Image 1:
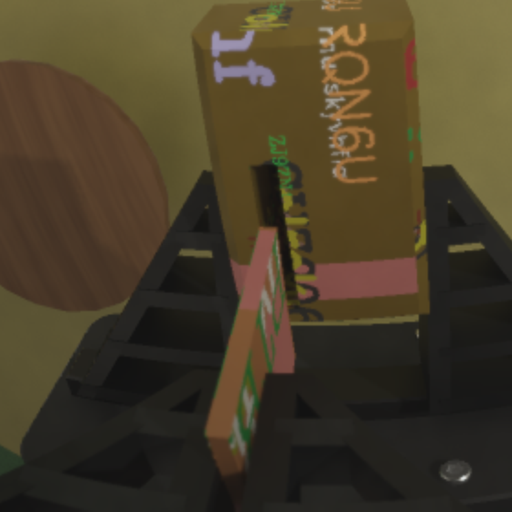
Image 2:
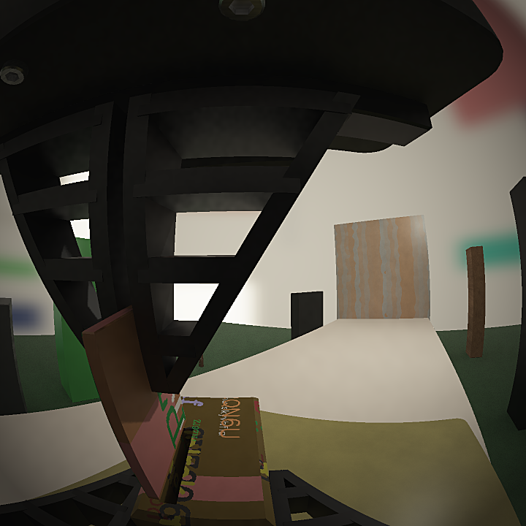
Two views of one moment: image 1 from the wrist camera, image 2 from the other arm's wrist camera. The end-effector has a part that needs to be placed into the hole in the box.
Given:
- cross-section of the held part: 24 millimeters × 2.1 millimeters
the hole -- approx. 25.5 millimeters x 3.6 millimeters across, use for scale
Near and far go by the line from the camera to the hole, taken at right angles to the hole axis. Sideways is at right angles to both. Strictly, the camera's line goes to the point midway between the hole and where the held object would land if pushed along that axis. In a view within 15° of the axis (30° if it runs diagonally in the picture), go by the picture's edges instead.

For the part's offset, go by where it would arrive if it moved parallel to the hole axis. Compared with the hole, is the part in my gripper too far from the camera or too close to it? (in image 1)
It's too far from the camera.
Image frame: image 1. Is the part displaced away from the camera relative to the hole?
Yes
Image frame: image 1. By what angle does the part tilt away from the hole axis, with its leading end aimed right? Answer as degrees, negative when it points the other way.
1.6
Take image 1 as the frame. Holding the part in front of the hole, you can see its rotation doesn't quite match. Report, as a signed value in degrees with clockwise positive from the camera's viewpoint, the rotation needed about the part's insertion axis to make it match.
-2.0 degrees
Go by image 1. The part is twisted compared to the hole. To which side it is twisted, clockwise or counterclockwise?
Clockwise
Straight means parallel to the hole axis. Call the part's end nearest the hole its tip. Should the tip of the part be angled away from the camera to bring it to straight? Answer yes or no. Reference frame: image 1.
yes
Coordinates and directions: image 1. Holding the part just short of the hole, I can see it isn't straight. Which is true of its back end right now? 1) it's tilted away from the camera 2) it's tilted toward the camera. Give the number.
1
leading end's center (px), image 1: (278, 296)
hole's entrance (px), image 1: (275, 242)
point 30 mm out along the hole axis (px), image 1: (249, 408)
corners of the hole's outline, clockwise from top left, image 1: (249, 165), (277, 164), (300, 308), (275, 308)
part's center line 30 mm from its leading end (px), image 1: (243, 484)
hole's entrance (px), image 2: (178, 461)
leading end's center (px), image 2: (169, 454)
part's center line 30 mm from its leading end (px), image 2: (133, 319)
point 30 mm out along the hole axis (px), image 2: (152, 348)
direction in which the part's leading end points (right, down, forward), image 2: [0.04, 1.00, 0.07]
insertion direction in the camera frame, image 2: [0.01, 1.00, 0.05]
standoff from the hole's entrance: 6.9 mm
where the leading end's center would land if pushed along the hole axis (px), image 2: (176, 474)
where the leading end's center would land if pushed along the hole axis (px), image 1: (282, 265)
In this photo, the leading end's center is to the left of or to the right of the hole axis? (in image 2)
left
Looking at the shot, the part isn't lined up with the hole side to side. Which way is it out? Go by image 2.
Left
